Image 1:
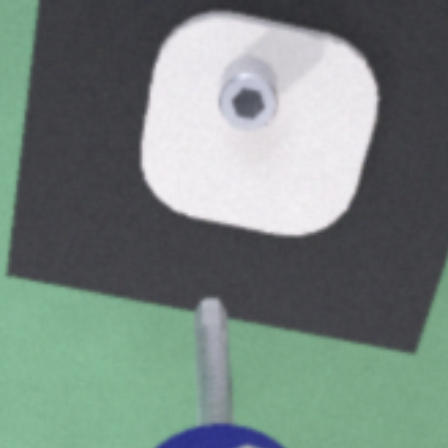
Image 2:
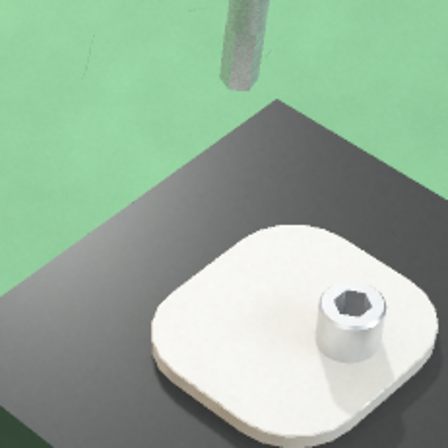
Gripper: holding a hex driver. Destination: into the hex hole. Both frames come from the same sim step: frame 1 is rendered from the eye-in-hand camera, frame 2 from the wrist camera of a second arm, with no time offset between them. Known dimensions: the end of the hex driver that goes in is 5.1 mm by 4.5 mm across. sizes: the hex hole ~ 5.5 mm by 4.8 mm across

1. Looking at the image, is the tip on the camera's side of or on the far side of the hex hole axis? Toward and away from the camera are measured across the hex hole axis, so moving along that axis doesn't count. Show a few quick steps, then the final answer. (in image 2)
Image 2: tip at [238, 80], hex hole at [352, 303]
Image 1: tip at [210, 312], hex hole at [248, 103]
Let g be the gap along the axis, d the offset away from image 2's camera, and s the offset to the right in image 2
s ≈ -18.1 mm
In image 2 it looks 27.2 mm out along the axis: 0.7 g + 0.72 d + 0.04 s = 27.2
In image 1 it looks -5.6 mm across the axis (right is positive): -0.9 d - 0.44 s = -5.6
Solving: g = 24.4 mm, d = 15.1 mm
Final answer: Far side
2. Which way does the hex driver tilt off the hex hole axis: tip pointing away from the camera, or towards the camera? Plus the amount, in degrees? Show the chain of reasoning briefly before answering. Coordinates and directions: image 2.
Tip at [238, 80]
10 mm back along its center line: [246, 21]
If it were straight, that would be at [241, 16]
The difference has a component of 4.1 px towards the camera
At about 4.94 px/mm, that's 4.1 / 4.94 = 0.8 mm
Its back end leans asin(0.8 / 10) = 5° that way, so its tip points away from the camera
Final answer: 5° away
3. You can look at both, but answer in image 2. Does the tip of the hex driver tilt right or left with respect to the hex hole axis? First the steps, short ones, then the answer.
Tip at [238, 80]
10 mm back along its center line: [246, 21]
If it were straight, that would be at [241, 16]
The difference has a component of 5.5 px right
At about 7.87 px/mm, that's 5.5 / 7.87 = 0.7 mm
Its back end leans asin(0.7 / 10) = 4° that way, so its tip points left
Final answer: Left
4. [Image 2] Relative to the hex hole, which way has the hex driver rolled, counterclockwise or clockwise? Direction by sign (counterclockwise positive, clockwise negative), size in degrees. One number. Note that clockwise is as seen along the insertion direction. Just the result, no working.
12
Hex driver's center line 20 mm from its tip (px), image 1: [213, 370]
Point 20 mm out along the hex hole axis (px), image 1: [247, 159]
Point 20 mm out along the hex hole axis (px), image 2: [368, 194]
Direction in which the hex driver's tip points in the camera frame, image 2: [-0.03, 0.51, 0.86]
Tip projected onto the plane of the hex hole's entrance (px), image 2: [231, 218]
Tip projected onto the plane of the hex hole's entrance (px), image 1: [213, 236]
